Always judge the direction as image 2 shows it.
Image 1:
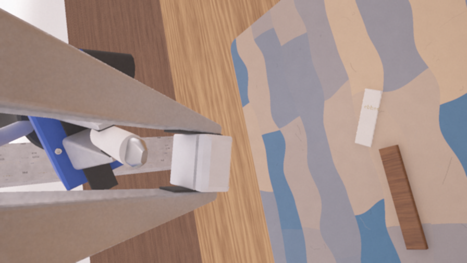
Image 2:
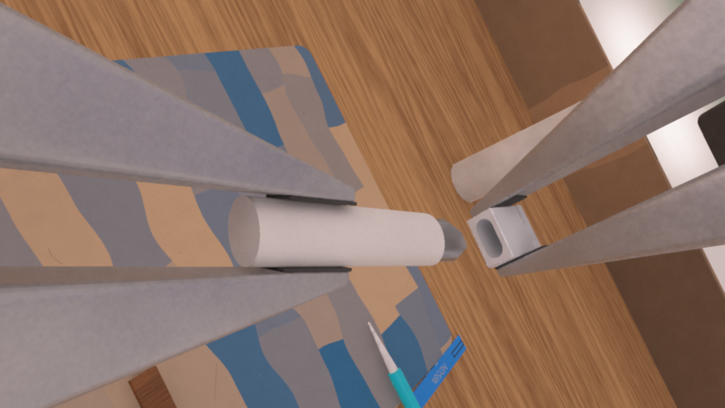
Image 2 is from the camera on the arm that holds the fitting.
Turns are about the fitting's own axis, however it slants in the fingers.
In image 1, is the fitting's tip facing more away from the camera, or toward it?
Toward
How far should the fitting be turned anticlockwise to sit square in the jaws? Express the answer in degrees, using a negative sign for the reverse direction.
-31
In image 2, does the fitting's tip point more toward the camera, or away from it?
Away
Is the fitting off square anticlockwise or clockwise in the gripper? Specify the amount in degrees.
Anticlockwise, 31°
